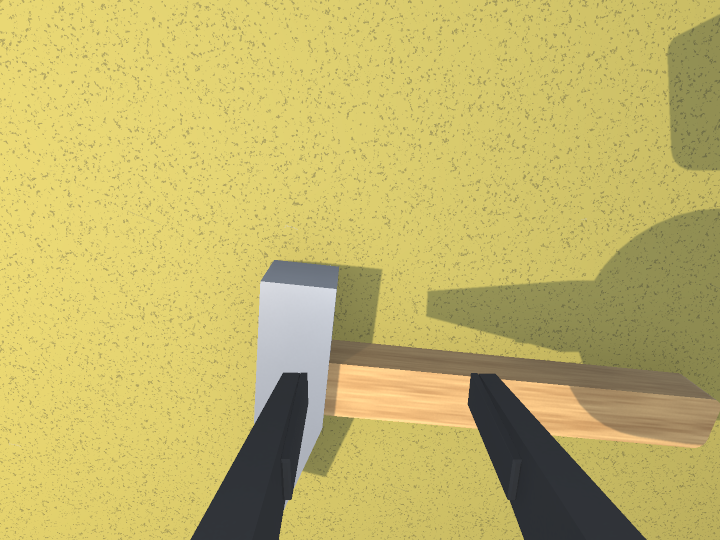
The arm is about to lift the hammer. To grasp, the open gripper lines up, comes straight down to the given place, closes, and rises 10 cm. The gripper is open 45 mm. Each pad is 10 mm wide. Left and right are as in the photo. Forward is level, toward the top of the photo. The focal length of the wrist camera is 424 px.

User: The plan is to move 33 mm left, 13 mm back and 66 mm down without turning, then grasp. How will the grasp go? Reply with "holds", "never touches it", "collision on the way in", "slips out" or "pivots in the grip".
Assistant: holds

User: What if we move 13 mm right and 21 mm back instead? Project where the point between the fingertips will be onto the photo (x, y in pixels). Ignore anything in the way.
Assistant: [430, 449]
